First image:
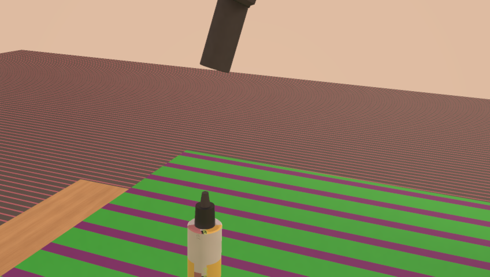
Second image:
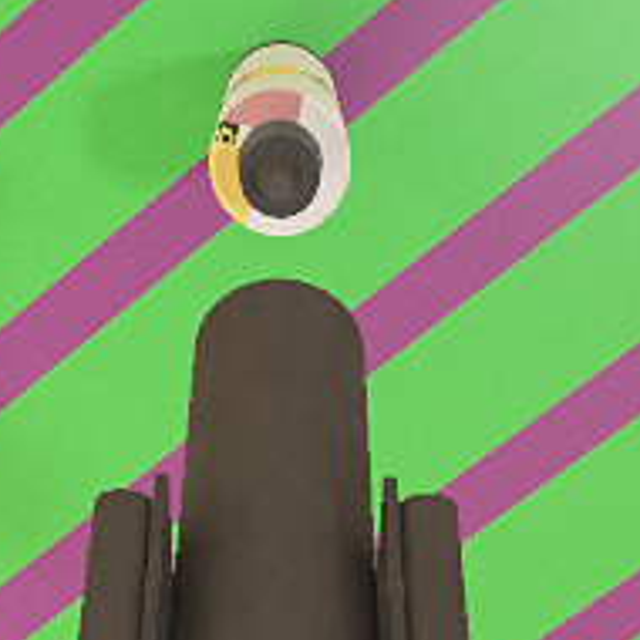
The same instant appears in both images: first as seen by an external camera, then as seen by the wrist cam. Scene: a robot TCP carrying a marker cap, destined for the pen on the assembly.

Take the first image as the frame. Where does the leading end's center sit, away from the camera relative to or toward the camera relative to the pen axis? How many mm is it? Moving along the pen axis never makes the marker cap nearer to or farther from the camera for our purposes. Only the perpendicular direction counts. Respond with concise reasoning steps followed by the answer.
Leading end at (214, 68), pen at (205, 192)
Gap along the axis ≈ 66.2 mm
Pushed straight on, it lands at (212, 190)
Its miss has a component of 1.7 px away from the camera
Scale that way ≈ 0.81 px/mm
Offset = 1.7 / 0.81 = 2.1 mm
=> away, 2.1 mm

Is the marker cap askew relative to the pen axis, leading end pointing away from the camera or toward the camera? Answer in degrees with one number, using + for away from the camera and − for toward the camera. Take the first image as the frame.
-8

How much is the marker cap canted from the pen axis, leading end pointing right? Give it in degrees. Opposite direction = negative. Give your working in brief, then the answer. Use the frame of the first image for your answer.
Leading end at (214, 68)
30 mm back along its center line: (231, 8)
If it were straight, that would be at (215, 5)
The difference has a component of 16.5 px right
At about 2.1 px/mm, that's 16.5 / 2.1 = 7.9 mm
Its rear end leans asin(7.9 / 30) = 15° that way, so its leading end points left
=> -15
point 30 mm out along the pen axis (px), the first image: (205, 139)
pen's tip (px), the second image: (279, 186)
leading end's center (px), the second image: (279, 353)
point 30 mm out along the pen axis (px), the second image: (278, 230)
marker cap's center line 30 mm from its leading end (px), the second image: (275, 559)
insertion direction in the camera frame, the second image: [0.01, -0.43, 0.90]
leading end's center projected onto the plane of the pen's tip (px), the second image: (280, 222)

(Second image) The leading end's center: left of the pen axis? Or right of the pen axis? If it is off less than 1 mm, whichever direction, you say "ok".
ok

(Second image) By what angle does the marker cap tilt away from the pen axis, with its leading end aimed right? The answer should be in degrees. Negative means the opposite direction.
0
